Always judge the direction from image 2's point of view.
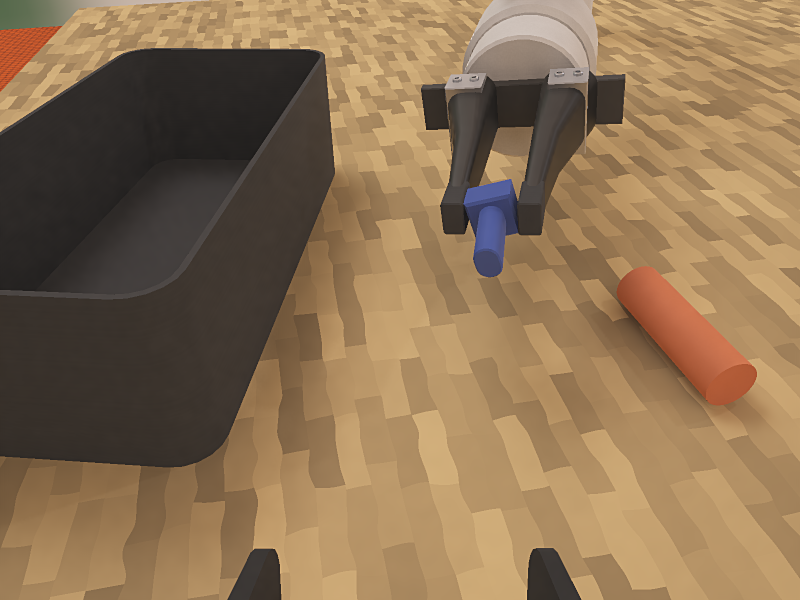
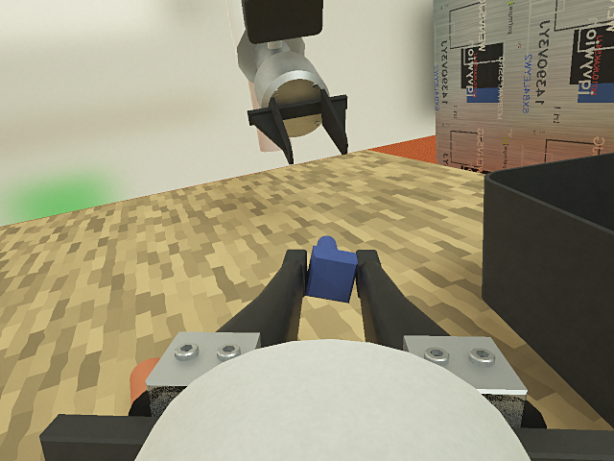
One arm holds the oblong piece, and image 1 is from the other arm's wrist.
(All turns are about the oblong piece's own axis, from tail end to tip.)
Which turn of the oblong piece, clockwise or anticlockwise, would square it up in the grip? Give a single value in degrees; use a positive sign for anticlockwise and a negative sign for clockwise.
11.9
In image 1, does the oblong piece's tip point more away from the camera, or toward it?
toward
